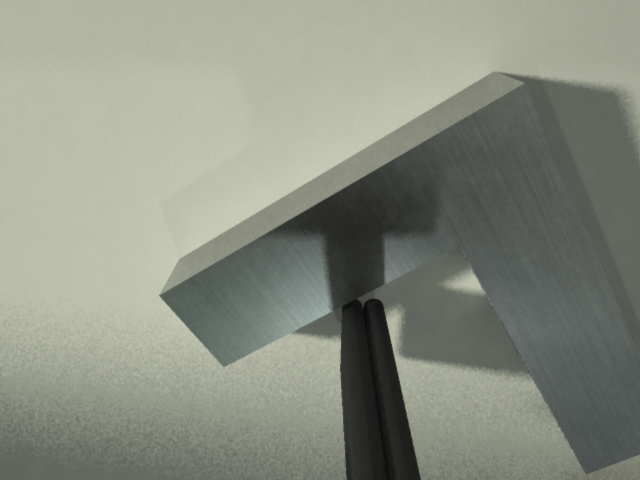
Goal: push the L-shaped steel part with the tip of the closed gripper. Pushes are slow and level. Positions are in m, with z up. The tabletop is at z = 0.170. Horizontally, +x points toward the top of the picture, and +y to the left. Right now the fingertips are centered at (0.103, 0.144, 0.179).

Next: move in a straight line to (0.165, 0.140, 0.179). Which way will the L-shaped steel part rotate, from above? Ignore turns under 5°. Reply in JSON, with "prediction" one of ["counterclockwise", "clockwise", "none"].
{"prediction": "clockwise"}

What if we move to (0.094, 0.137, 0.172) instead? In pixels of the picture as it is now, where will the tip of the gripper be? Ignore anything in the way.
(385, 346)

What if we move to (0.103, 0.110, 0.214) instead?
(586, 467)
